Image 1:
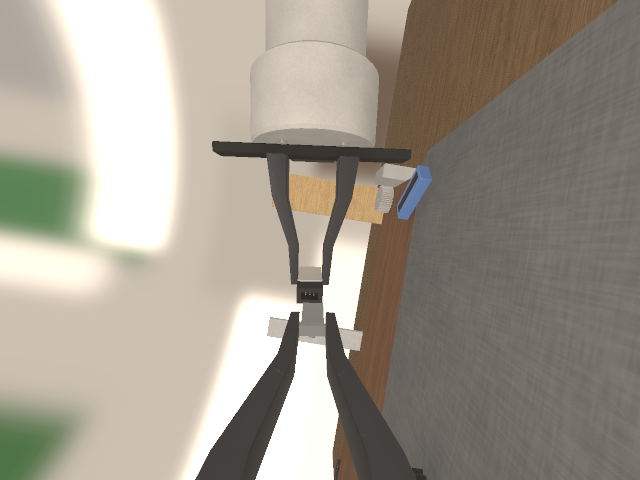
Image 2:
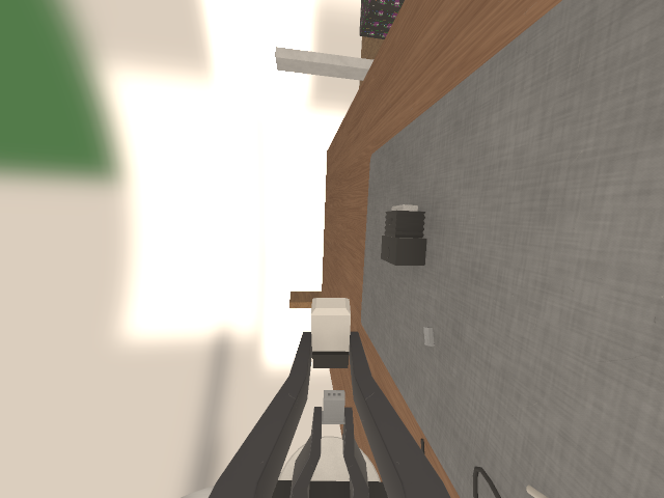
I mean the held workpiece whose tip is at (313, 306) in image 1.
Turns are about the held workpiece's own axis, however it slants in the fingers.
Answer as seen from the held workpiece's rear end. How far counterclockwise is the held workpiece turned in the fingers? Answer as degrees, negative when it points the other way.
0.0

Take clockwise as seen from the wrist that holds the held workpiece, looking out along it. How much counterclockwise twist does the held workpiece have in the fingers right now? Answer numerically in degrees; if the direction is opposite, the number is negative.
0.0
